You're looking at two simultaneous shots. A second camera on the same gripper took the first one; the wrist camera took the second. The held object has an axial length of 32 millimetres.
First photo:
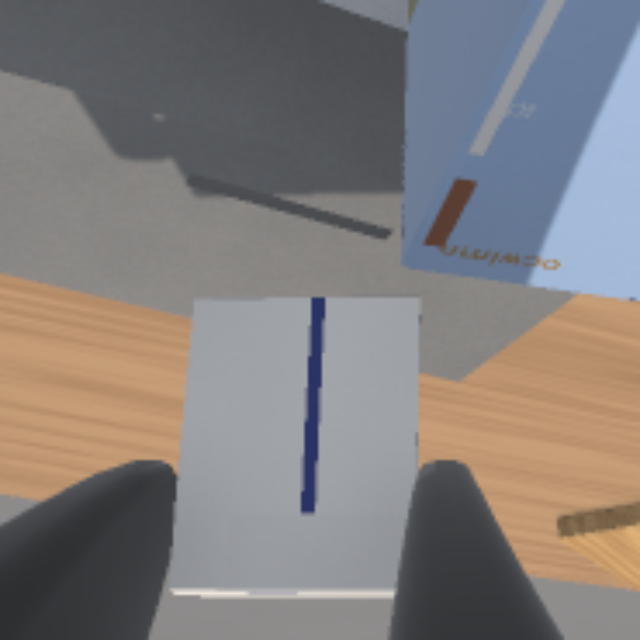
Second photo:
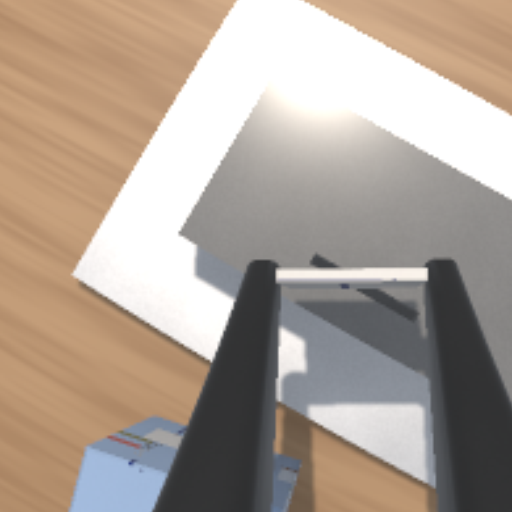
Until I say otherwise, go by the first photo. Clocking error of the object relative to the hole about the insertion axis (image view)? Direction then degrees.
CCW 30 deg

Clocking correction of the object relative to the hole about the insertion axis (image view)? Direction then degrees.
CW 30 deg

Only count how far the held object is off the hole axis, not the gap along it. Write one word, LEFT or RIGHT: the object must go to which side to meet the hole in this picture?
LEFT
